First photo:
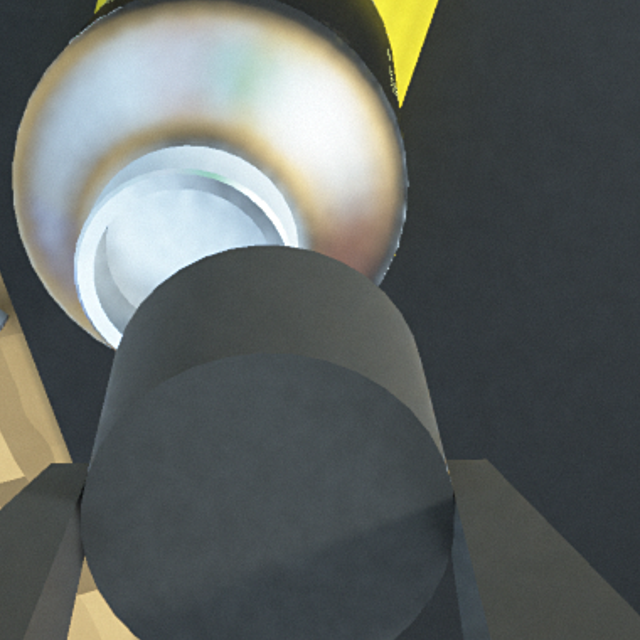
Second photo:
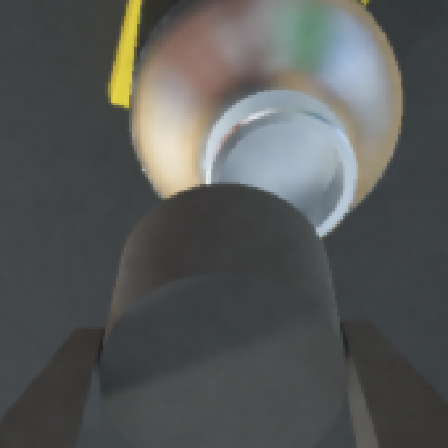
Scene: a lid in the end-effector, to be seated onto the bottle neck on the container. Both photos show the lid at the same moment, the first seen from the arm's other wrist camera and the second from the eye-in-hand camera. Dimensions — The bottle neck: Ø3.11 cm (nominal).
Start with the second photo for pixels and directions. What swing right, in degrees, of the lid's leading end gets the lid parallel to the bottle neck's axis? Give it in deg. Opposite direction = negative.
-3.2

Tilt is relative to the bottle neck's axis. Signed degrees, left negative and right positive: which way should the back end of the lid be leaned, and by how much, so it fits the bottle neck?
+3.2°
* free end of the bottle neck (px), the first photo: (184, 276)
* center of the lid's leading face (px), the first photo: (267, 391)
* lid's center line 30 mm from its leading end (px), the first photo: (268, 522)
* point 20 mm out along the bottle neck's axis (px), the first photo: (167, 331)
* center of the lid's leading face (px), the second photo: (224, 280)
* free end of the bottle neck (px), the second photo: (282, 183)
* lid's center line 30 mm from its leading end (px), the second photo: (222, 380)
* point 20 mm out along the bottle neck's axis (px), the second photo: (292, 225)
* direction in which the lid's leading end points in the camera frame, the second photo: [0.02, -0.56, 0.83]
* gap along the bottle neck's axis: 39 mm
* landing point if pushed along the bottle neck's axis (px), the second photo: (215, 188)
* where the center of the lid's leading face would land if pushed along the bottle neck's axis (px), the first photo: (282, 273)
